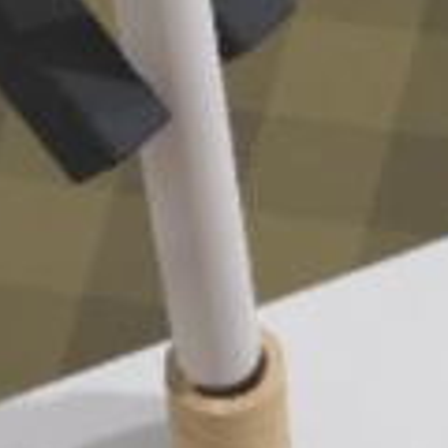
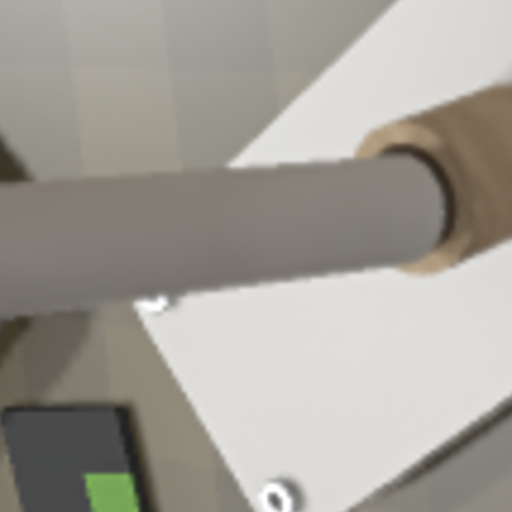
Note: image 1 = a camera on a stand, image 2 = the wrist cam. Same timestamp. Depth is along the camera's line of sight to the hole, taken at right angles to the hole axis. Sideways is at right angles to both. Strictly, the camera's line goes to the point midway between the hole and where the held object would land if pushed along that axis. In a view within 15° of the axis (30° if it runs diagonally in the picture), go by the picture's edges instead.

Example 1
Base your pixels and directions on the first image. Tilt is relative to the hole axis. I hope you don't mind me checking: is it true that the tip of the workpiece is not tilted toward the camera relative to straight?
Yes

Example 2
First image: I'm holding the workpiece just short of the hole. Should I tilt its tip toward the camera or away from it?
Toward the camera.

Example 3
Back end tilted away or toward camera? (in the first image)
toward

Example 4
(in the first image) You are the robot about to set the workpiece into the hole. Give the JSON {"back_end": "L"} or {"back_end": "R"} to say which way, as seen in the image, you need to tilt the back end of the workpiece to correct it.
{"back_end": "R"}

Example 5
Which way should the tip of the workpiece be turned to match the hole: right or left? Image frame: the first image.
Left

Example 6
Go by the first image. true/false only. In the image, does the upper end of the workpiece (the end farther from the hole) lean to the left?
true
